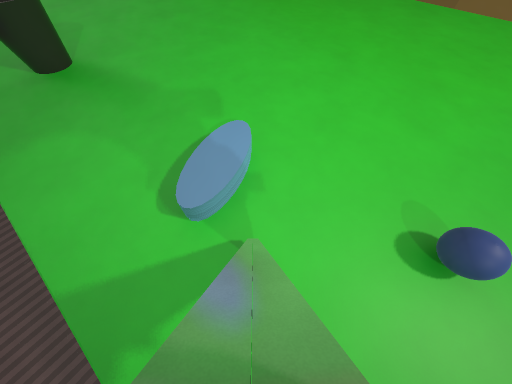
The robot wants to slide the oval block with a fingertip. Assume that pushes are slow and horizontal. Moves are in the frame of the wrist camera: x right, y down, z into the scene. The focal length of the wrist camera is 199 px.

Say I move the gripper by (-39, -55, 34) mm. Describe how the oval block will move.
It slides, and turns clockwise by about 15° (seen from above).
